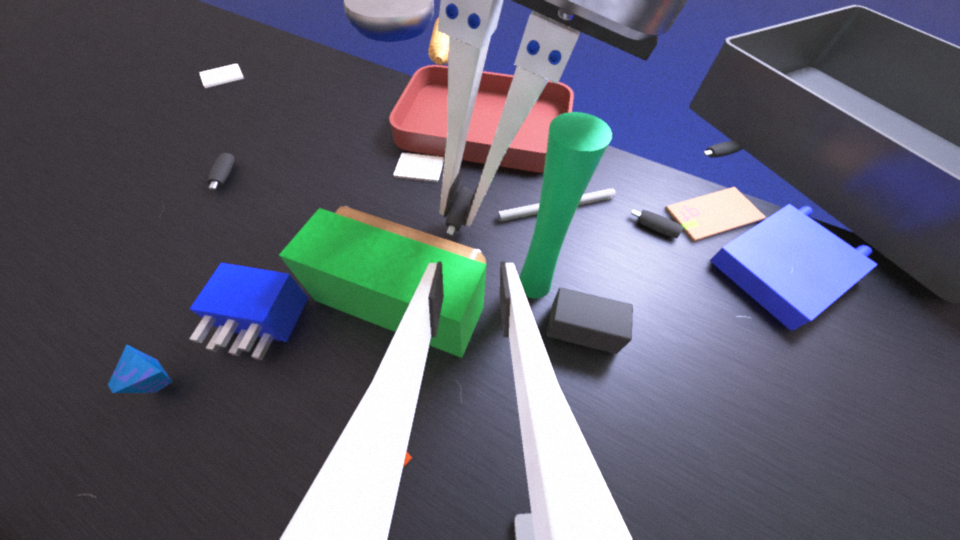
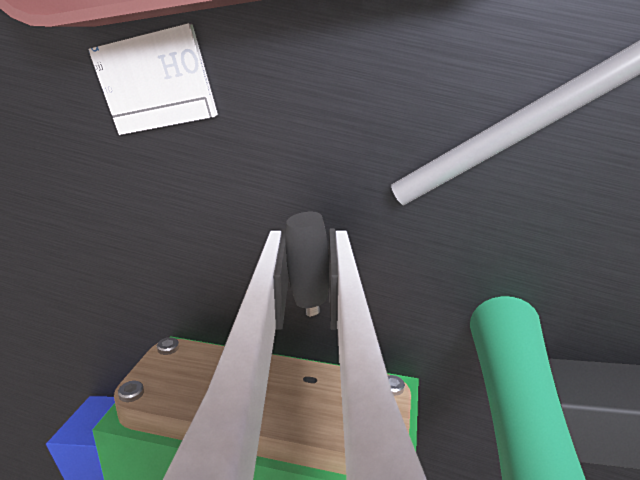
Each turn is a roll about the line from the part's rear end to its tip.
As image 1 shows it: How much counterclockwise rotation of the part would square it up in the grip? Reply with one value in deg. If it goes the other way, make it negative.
+23.4

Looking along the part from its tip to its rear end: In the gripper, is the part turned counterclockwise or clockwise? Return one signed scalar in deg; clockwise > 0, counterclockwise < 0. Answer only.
+23.4
